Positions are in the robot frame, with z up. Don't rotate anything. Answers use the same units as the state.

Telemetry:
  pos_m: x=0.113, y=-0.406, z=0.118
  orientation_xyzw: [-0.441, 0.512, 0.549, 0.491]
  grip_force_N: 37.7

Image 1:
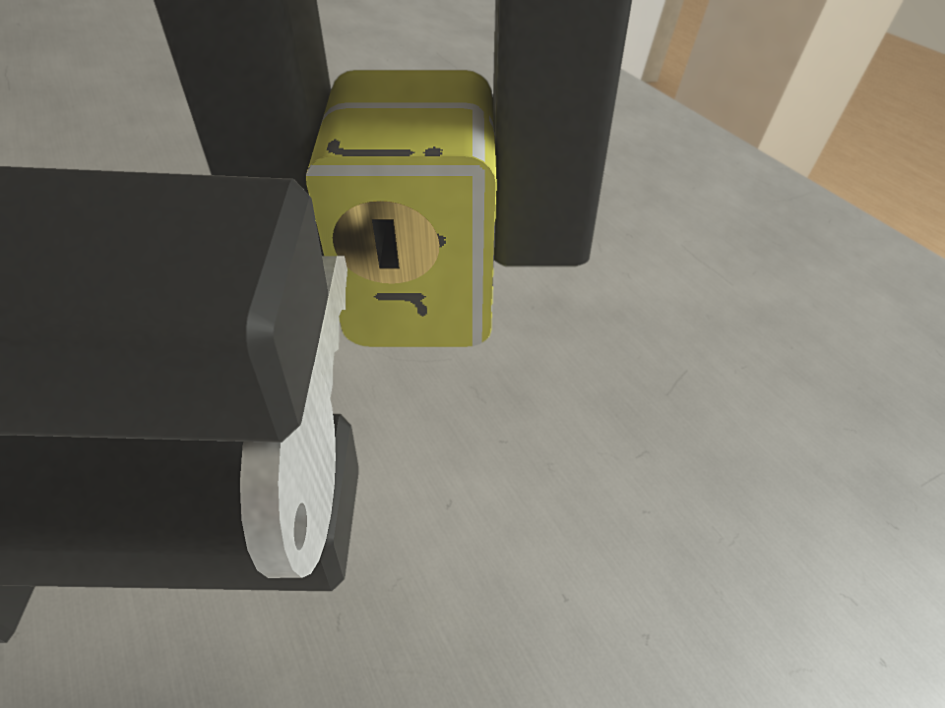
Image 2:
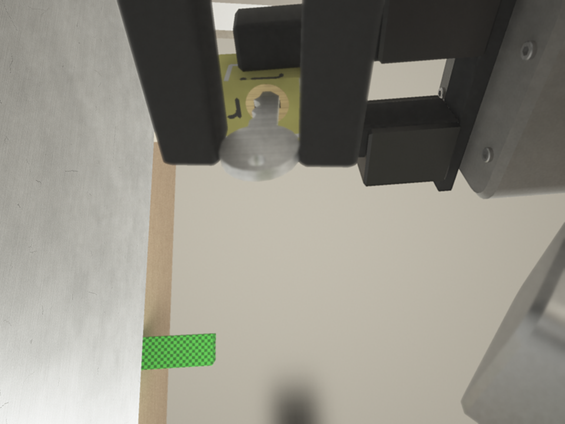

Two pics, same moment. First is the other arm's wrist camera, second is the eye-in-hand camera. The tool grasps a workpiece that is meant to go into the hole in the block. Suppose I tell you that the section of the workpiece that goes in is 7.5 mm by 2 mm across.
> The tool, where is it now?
x=0.113, y=-0.406, z=0.118
